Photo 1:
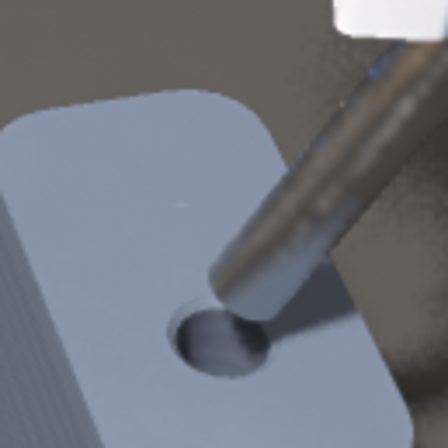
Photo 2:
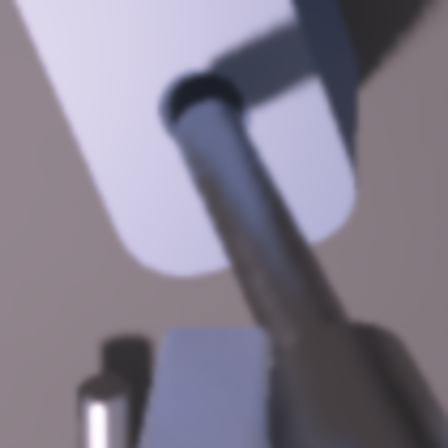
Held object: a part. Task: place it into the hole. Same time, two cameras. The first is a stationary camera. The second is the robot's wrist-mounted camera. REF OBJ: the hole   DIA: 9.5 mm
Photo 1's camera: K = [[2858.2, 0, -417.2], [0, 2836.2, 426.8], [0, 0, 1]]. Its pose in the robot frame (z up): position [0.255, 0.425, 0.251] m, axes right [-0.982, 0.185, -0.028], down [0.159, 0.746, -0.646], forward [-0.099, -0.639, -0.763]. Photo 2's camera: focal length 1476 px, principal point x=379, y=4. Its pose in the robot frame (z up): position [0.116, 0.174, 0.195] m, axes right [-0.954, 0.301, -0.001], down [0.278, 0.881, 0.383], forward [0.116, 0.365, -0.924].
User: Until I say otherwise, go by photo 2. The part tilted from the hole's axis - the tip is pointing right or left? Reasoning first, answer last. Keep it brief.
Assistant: Tip at x=207, y=130
50 mm back along its center line: x=341, y=400
If it were straight, that would be at x=144, y=399
The difference has a component of 193.6 px right
At about 11.4 px/mm, that's 193.6 / 11.4 = 17.0 mm
Its tail end leans asin(17.0 / 50) = 20° that way, so its tip points left
Final answer: Left
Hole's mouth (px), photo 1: x=224, y=336
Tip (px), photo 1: x=242, y=291
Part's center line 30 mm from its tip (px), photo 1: x=400, y=102
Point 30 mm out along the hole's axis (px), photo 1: x=270, y=123
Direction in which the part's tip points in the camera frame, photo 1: [-0.30, 0.55, 0.78]
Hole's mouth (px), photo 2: x=205, y=111
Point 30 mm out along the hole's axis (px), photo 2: x=173, y=243
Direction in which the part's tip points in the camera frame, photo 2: [-0.34, -0.40, 0.85]
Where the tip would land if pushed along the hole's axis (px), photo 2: x=213, y=106
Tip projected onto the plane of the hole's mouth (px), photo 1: x=233, y=332
